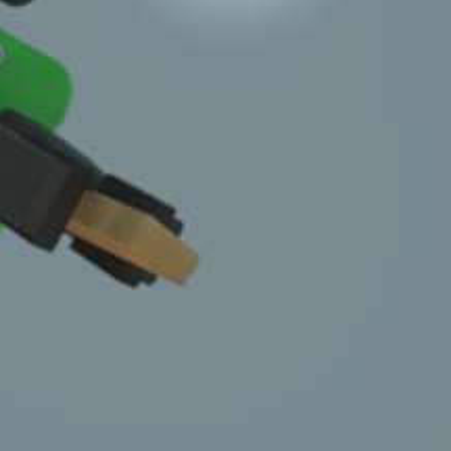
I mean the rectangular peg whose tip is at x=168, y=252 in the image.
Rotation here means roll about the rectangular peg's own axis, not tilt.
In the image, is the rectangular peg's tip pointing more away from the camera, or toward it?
toward

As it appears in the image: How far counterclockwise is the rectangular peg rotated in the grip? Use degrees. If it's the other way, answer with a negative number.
-11
